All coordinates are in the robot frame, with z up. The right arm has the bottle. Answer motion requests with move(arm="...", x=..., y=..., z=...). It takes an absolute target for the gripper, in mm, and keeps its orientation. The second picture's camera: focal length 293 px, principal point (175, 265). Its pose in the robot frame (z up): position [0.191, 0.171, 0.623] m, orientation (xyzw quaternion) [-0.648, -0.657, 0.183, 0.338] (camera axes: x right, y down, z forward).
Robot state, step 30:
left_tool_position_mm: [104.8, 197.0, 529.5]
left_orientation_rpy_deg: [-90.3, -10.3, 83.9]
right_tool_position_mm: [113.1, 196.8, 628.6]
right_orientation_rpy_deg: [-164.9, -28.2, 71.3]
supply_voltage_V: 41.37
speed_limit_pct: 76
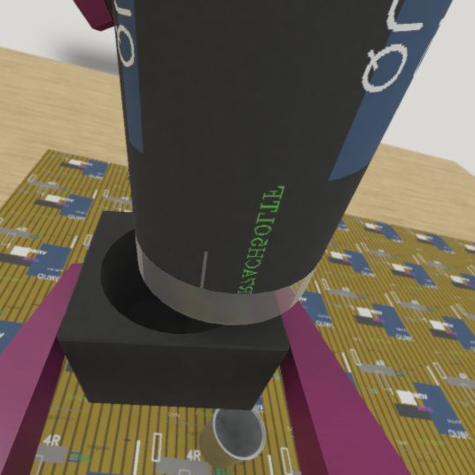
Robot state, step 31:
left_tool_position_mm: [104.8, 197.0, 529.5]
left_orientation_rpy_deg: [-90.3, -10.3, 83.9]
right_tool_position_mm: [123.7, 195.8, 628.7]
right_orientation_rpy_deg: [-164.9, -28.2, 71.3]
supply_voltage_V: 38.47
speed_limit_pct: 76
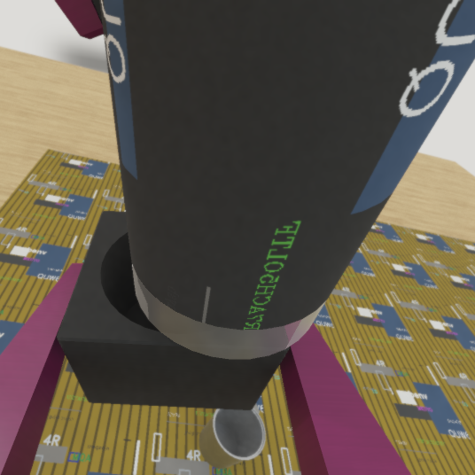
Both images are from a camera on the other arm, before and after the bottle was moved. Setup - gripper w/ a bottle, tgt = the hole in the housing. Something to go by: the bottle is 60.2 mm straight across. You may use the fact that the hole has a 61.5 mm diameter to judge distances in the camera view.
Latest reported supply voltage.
38.47 V
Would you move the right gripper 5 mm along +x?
move(arm="right", x=128.7, y=195.8, z=628.7)
